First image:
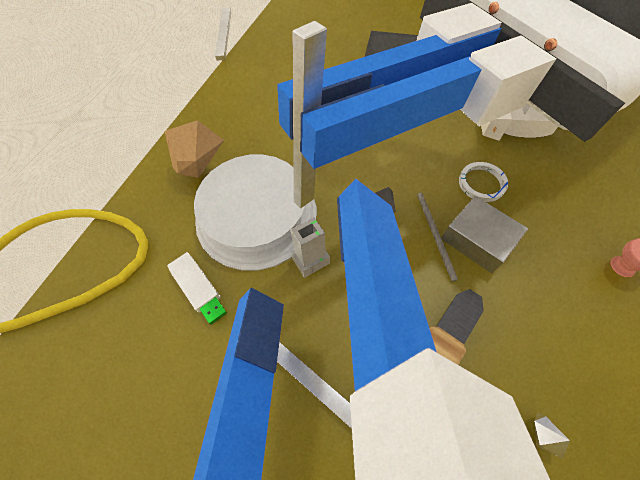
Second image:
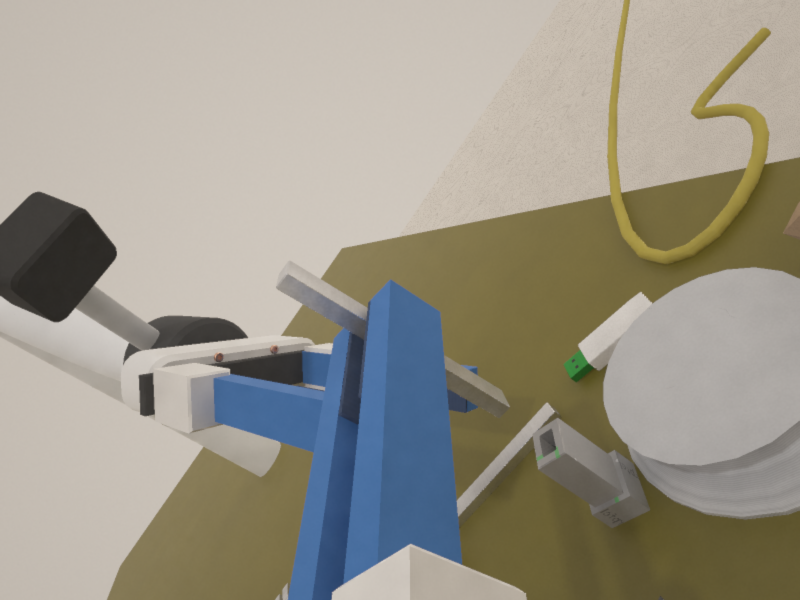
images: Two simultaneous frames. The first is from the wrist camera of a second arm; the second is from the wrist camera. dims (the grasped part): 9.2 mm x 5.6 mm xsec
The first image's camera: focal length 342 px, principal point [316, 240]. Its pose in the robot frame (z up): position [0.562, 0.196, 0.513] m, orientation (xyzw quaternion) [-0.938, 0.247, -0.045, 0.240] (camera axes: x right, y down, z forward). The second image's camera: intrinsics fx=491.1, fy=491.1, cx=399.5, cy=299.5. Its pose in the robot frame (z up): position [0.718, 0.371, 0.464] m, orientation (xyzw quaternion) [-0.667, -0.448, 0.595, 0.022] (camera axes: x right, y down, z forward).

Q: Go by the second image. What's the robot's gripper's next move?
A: Tilt the grasped part's tail end 3° up in the image and 5° away from the camera, pivoting on its tip. Twist it 13° clockwise, as seen from its tail end. Shift the grasped part 2 mm down in the image and 2 mm away from the camera. Then guide it straight in.
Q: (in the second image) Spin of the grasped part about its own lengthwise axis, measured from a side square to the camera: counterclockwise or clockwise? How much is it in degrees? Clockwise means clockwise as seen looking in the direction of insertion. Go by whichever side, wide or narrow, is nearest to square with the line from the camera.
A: 23° clockwise
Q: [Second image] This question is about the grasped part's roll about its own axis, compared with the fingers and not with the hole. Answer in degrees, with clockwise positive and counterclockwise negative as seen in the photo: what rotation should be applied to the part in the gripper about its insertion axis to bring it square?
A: +13°
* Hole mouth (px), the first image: [307, 230]
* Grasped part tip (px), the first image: [303, 200]
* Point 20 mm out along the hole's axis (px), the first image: [305, 211]
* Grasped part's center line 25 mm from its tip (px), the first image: [305, 166]
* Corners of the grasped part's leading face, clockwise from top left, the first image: [293, 202], [306, 192], [314, 199], [300, 209]
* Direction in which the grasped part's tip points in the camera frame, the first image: [-0.06, 0.51, 0.86]
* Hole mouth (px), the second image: [547, 442]
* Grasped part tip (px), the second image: [500, 404]
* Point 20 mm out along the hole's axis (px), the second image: [507, 414]
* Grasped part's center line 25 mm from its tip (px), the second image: [444, 370]
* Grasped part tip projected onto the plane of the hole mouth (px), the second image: [553, 441]
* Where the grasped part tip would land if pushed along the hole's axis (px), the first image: [306, 226]
